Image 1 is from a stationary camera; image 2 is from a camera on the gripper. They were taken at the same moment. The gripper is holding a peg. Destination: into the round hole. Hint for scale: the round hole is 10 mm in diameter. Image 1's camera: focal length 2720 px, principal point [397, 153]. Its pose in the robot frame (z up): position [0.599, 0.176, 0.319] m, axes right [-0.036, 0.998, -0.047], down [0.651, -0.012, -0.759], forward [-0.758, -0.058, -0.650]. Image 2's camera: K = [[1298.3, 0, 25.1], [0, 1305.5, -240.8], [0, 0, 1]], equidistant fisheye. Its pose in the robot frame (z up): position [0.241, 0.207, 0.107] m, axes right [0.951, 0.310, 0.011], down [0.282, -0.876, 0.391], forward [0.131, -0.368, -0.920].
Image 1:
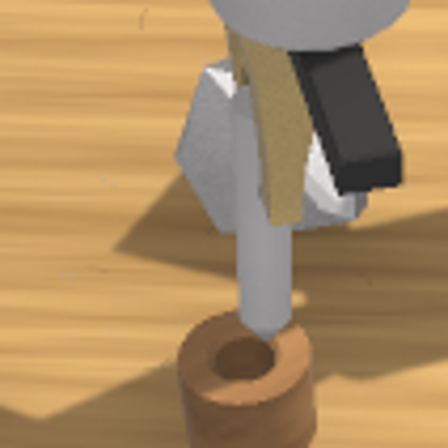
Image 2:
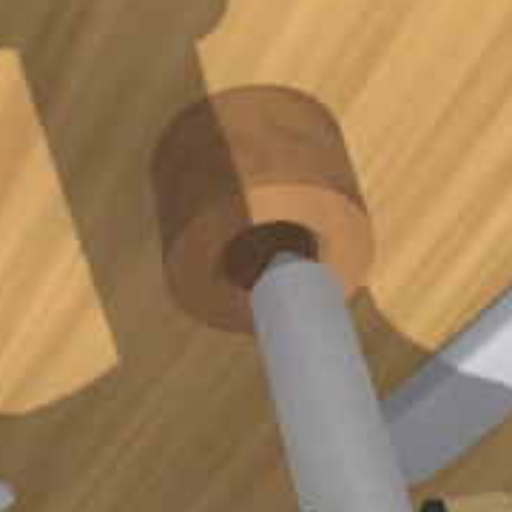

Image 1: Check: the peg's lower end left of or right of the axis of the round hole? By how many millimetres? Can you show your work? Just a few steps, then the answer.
Tip at [266, 335], round hole at [243, 355]
Gap along the axis ≈ 3.4 mm
Pushed straight in, it lands at [268, 351]
Its miss has a component of 24.8 px right
Scale that way ≈ 6.32 px/mm
Offset = 24.8 / 6.32 = 3.9 mm
Answer: Right, 3.9 mm
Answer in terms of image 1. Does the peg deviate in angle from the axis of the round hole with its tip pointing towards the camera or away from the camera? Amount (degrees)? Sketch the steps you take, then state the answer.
If it were straight, the peg would be seen about 46° from end-on
It's seen about 45° from end-on
Its tail end leans 46 - 45 = 1° towards the camera, so its tip points away from the camera
Answer: Away, 1°
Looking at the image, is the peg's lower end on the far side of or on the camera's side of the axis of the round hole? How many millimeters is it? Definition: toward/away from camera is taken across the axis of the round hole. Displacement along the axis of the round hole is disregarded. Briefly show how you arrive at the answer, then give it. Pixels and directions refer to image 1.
Image 1: tip at [266, 335], round hole at [243, 355]
Image 2: tip at [284, 259], round hole at [271, 263]
Let g be the gap along the axis, d the offset away from image 1's camera, and s the offset to the right in image 1
s ≈ 3.9 mm
In image 1 it looks 2.6 mm out along the axis: 0.71 g + 0.7 d = 2.6
In image 2 it looks -0.1 mm out along the axis: 0.73 g - 0.29 d - 0.63 s = -0.1
Solving: g = 3.4 mm, d = 0.3 mm
Answer: Far side, 0.3 mm
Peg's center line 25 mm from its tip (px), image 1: [262, 217]
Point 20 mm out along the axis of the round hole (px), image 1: [233, 262]
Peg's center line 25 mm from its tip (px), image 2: [341, 457]
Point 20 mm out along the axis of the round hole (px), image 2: [305, 419]
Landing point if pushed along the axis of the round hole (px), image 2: [278, 235]
